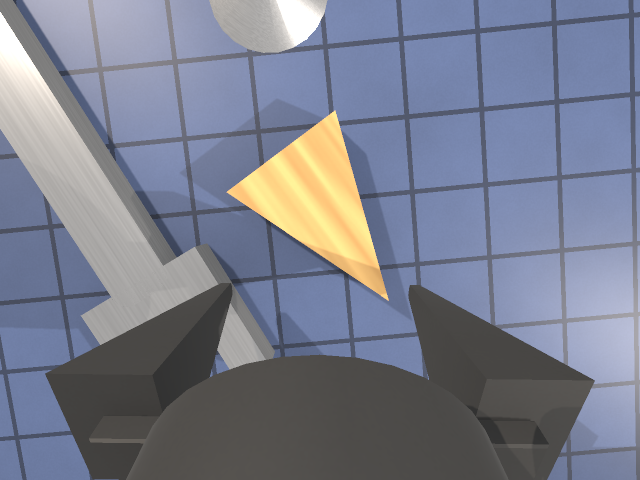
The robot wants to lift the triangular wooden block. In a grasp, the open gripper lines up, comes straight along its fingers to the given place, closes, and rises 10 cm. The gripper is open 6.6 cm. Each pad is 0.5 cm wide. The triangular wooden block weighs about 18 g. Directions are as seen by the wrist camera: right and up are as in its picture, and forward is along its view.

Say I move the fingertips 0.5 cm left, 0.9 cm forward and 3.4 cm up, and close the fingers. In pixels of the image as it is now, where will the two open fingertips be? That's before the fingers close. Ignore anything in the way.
(226, 200) and (391, 201)

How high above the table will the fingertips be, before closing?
1.0 cm

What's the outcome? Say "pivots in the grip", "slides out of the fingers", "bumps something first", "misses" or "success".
success

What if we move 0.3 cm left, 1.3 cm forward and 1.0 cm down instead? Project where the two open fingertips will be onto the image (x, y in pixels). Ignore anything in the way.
(233, 308) and (394, 309)

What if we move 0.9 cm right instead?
(257, 289) and (434, 291)

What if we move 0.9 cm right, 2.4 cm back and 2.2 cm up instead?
(240, 227) and (457, 229)

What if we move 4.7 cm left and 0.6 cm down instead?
(106, 305) and (283, 307)
